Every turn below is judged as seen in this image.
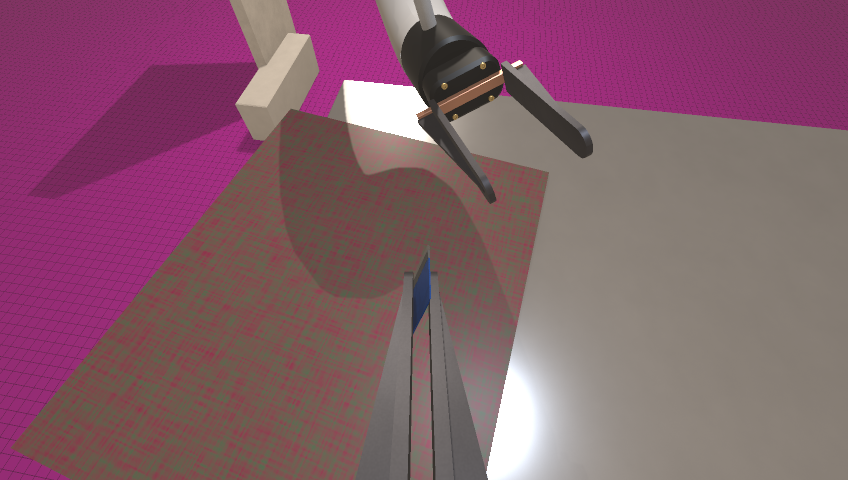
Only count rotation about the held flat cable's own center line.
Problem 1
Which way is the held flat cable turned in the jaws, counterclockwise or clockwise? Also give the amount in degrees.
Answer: clockwise, 20 deg
